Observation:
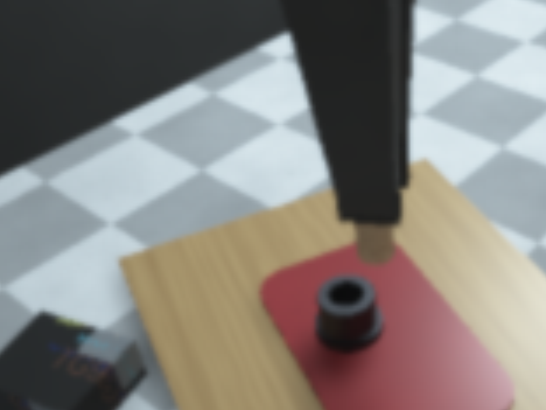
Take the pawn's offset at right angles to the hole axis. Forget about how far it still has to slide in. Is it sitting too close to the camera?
Yes
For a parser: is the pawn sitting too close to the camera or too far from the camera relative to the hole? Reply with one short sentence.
It is too close to the camera.
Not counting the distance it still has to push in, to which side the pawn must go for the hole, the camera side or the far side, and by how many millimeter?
To the far side, 3.0 mm.
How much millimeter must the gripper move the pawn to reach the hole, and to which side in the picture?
10.7 mm to the left
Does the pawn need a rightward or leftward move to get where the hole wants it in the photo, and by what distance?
Leftward, 10.7 mm
